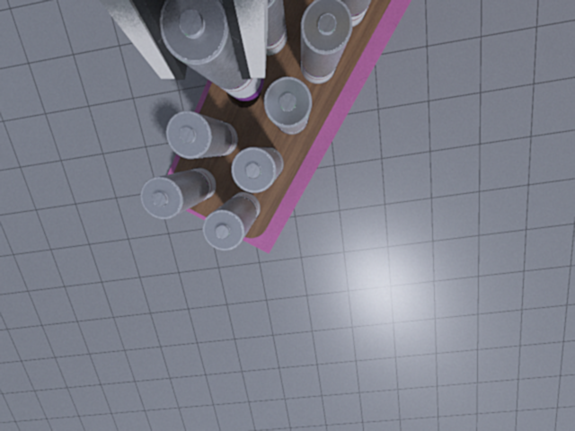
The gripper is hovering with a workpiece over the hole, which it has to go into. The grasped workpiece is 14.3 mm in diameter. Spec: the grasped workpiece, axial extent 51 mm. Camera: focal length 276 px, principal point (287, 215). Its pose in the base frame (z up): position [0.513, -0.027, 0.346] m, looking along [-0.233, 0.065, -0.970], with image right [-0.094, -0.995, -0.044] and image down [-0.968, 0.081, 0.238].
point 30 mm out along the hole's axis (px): (224, 69)

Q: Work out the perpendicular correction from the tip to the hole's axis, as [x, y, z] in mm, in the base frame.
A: [-0.4, 2.9, 0.0]
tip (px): (244, 80)
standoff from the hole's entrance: 11.6 mm

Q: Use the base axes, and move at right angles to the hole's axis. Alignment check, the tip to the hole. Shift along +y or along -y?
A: +y
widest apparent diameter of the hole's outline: 38 px
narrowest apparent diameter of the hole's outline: 35 px
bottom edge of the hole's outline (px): (244, 107)
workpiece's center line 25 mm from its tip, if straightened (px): (228, 60)
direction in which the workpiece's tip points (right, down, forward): [0.06, -0.25, 0.97]
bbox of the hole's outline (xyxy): [226, 69, 261, 107]
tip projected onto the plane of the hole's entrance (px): (250, 87)
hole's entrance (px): (243, 89)
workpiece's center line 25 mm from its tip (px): (226, 61)

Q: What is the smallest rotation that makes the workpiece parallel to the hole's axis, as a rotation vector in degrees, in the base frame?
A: [1, 1, 0]

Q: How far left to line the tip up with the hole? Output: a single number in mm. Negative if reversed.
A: +2.9

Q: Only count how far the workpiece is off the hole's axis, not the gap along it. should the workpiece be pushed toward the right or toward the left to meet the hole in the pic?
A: toward the left
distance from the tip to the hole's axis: 2.9 mm
